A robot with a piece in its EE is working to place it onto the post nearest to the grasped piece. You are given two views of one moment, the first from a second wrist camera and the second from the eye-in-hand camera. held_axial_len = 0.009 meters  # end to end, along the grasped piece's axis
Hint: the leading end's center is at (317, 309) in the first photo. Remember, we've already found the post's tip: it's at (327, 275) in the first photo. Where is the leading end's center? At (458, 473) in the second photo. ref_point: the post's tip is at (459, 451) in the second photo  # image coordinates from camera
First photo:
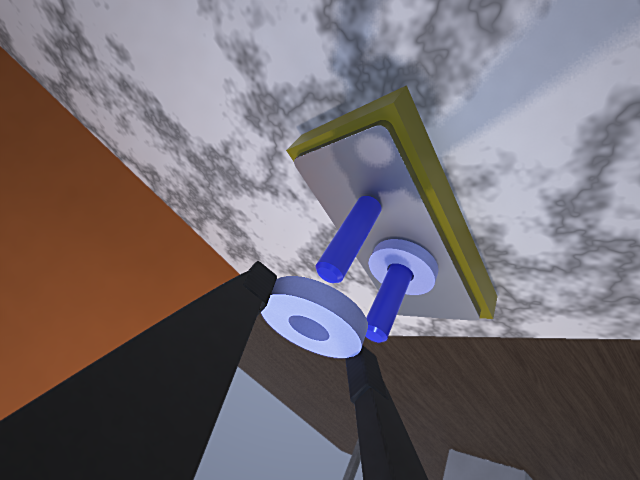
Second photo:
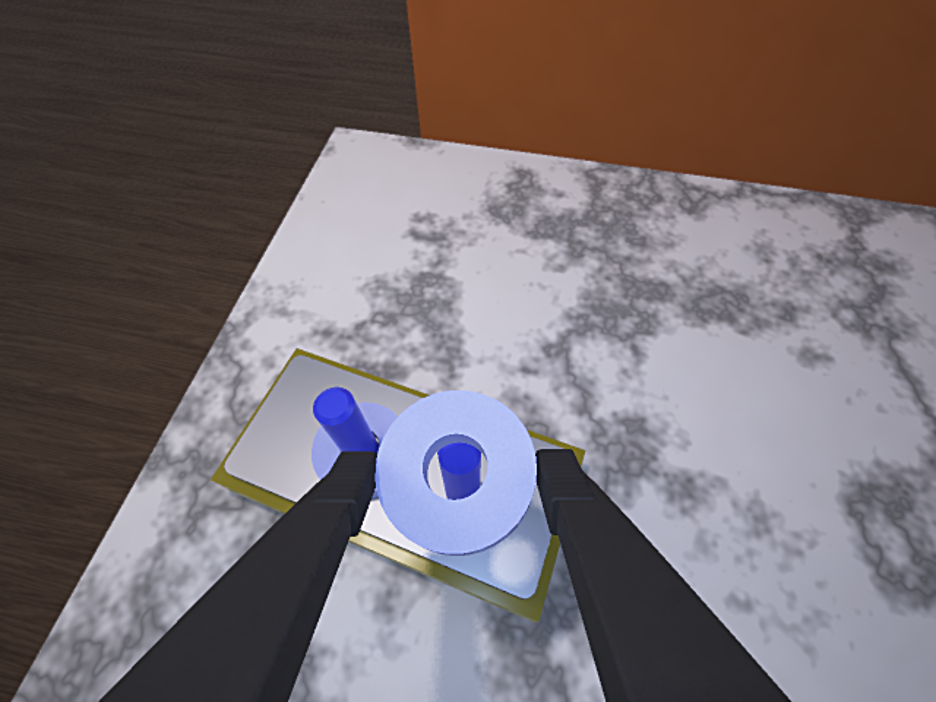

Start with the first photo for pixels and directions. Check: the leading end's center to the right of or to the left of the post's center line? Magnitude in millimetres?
4.0 mm right
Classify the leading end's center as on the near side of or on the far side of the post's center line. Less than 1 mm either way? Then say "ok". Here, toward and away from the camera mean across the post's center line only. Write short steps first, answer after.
The first photo: leading end at (317, 309), post at (327, 275)
The second photo: leading end at (458, 473), post at (459, 451)
Let g be the gap along the axis, d the offset away from the first photo's camera, and s the offset to the right in the first photo
s ≈ 4.0 mm
In the first photo it looks 14.2 mm out along the axis: 0.86 g + 0.51 d - 0.01 s = 14.2
In the second photo it looks -6.1 mm out along the axis: 0.31 g + 0.93 d - 0.21 s = -6.1
Solving: g = 24.8 mm, d = -13.9 mm
=> Near side
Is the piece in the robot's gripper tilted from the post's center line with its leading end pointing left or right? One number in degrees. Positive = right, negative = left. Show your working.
Leading end at (317, 309)
10 mm back along its center line: (307, 330)
If it were straight, that would be at (305, 330)
The difference has a component of 2.2 px right
At about 2.54 px/mm, that's 2.2 / 2.54 = 0.9 mm
Its back end leans asin(0.9 / 10) = 5° that way, so its leading end points left
=> -5
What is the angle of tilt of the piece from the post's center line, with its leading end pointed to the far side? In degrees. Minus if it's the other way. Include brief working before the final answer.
If it were straight, the piece would be seen about 65° from end-on
It's seen about 63° from end-on
Its back end leans 65 - 63 = 2° to the near side, so its leading end points to the far side
=> 2
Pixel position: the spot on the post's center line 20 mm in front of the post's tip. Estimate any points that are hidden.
(307, 307)
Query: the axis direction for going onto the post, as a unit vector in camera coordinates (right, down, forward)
[0.46, -0.68, 0.58]
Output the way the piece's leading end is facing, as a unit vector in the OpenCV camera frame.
[0.38, -0.70, 0.61]
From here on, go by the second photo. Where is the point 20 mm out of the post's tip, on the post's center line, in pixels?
(457, 430)
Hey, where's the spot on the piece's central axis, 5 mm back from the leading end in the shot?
(456, 469)
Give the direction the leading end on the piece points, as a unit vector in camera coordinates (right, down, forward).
[0.08, 0.44, 0.89]
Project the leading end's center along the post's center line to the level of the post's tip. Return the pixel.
(460, 493)
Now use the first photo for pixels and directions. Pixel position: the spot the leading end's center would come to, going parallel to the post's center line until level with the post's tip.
(342, 266)
